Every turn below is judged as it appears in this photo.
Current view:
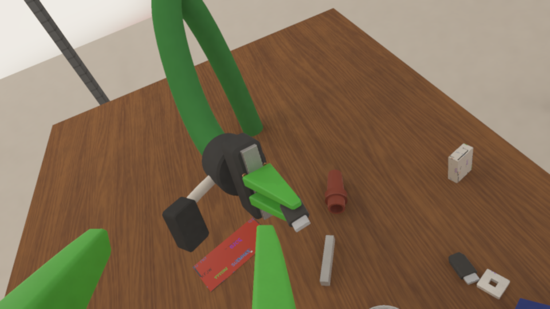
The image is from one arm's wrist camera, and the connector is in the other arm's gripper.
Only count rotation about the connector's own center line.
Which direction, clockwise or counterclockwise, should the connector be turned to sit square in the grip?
clockwise
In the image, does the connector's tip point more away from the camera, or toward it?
toward
